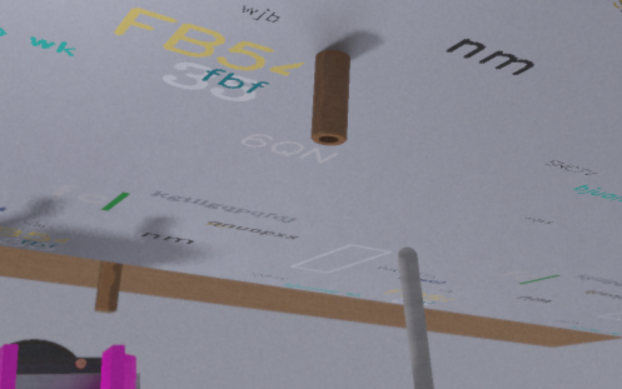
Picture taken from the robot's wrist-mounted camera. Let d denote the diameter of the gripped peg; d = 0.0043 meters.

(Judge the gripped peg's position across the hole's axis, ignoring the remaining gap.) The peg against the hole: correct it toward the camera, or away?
away
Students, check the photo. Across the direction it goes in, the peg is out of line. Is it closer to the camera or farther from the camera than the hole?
Closer
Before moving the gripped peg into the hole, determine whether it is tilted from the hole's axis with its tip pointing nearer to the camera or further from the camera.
nearer
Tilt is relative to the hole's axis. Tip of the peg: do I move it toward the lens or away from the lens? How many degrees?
Away from the lens, 26°
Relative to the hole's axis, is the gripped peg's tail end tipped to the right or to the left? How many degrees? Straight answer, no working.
right, 9 degrees
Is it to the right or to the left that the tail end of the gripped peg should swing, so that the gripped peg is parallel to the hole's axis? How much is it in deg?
left, 9 degrees
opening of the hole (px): (328, 139)
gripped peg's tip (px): (406, 247)
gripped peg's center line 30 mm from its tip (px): (423, 380)
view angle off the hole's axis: 69 degrees
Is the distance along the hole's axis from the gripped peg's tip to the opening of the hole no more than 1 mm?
no
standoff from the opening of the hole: 30 mm
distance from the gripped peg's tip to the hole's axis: 24 mm
